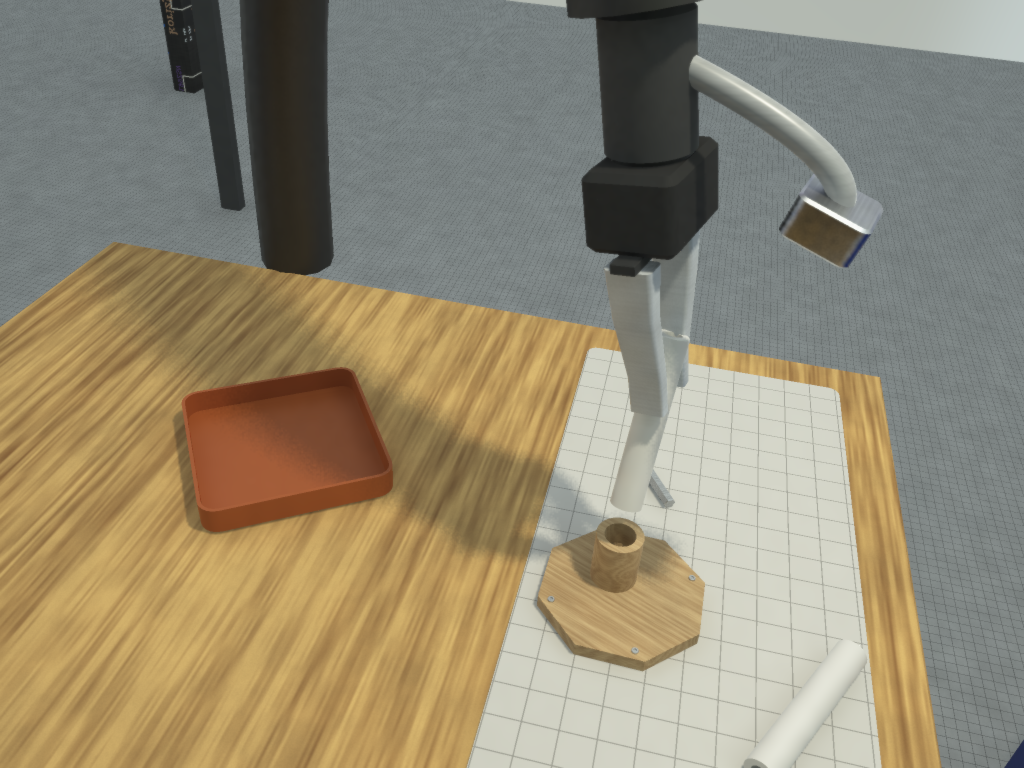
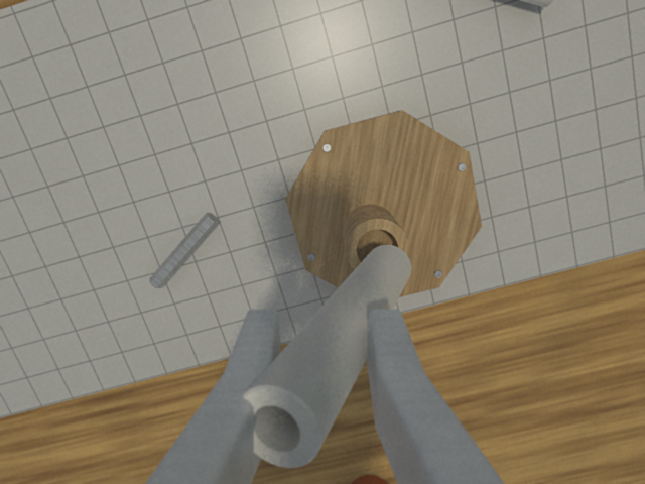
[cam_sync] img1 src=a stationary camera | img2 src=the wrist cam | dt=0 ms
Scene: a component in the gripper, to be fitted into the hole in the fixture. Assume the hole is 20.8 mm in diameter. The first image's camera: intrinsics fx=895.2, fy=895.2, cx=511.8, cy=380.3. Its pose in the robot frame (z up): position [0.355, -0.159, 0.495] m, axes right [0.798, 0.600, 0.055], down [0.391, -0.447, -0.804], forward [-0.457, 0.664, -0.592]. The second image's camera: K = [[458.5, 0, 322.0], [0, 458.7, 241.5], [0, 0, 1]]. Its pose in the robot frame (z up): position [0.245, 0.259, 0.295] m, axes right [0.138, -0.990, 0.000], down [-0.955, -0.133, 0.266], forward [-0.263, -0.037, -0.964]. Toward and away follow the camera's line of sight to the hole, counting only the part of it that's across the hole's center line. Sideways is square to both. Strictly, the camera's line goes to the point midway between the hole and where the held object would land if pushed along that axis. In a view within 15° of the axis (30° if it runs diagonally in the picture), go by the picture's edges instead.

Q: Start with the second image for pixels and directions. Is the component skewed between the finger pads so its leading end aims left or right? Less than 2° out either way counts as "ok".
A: Right
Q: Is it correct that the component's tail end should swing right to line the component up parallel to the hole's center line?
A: Yes
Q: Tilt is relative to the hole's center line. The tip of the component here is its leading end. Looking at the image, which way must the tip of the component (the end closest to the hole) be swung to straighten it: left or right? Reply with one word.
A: left
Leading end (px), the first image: (625, 504)
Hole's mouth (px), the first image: (620, 534)
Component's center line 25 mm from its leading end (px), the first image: (635, 468)
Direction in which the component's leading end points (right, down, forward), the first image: [-0.21, 0.93, 0.31]
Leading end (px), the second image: (388, 267)
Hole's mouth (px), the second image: (377, 249)
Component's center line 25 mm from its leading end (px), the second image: (374, 286)
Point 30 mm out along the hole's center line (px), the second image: (385, 268)
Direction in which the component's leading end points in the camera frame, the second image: [0.34, -0.26, 0.90]
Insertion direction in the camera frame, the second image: [0.00, -0.27, 0.96]
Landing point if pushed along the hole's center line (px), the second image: (380, 248)
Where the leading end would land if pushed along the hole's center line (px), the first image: (620, 536)
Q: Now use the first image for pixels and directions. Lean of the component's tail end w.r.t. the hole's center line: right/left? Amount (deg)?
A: 5° right
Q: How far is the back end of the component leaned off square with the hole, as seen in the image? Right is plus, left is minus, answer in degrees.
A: 5°
